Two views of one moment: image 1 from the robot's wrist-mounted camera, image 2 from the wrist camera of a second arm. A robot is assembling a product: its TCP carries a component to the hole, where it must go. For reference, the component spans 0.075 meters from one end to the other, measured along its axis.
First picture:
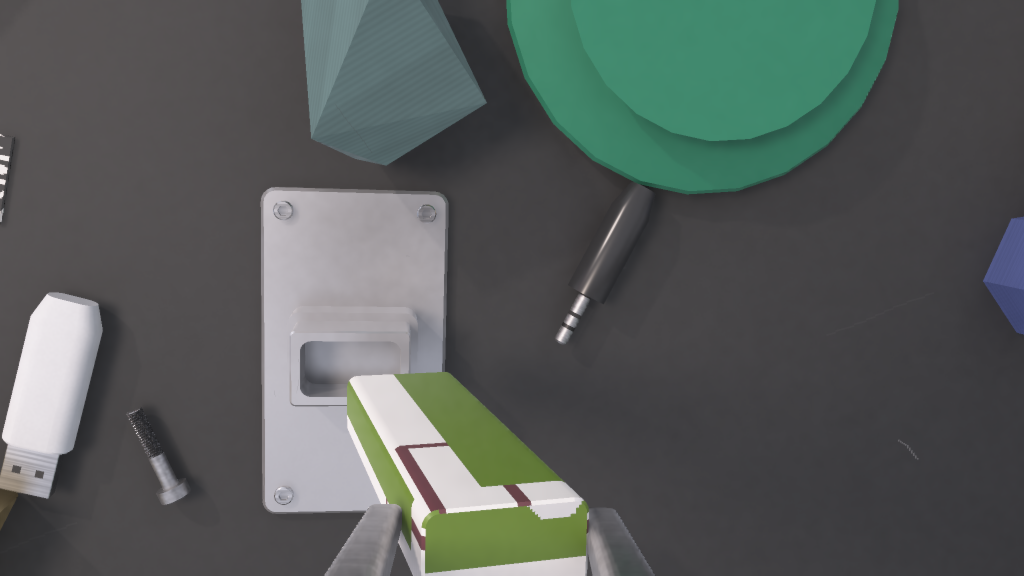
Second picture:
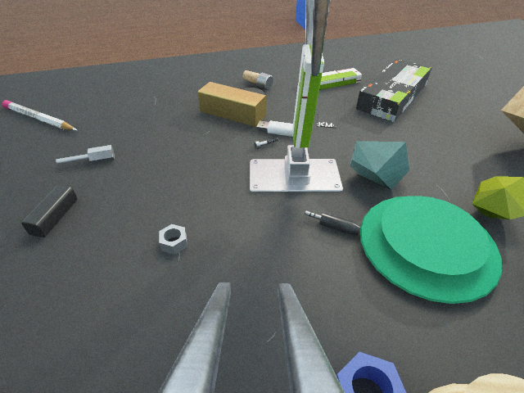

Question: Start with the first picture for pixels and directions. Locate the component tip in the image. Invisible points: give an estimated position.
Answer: (401, 402)

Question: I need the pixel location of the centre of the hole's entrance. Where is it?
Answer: (350, 369)

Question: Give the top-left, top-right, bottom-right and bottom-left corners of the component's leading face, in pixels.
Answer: (348, 377), (452, 373), (451, 426), (349, 433)

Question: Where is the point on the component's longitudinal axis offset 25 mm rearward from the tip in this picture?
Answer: (426, 437)

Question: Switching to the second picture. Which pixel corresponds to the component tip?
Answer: (300, 138)

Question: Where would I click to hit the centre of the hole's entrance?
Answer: (298, 154)

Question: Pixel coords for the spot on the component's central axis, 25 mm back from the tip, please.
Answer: (304, 114)

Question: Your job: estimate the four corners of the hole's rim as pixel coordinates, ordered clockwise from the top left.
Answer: (290, 146), (304, 146), (307, 162), (292, 162)

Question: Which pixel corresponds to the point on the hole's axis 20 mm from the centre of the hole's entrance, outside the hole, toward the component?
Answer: (300, 134)

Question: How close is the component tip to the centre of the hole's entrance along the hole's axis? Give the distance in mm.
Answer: 24 mm

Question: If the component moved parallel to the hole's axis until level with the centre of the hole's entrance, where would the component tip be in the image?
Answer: (298, 162)

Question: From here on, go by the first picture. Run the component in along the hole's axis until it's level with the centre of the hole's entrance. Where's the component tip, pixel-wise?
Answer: (399, 374)

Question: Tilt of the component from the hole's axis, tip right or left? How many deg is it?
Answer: 9° left

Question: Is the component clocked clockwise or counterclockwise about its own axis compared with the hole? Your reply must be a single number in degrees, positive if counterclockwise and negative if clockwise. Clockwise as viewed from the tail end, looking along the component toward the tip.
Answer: 1

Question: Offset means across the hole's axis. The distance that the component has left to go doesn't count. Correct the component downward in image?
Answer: No

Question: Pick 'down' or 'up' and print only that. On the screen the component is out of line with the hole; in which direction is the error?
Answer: down

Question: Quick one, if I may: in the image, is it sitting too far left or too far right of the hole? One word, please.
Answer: right

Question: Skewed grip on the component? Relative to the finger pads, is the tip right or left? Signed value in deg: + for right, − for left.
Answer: -16

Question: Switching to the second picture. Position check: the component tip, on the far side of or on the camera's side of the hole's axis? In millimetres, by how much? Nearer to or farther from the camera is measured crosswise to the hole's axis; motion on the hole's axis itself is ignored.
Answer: 11 mm to the camera's side

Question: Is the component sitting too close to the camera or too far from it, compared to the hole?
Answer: Too close
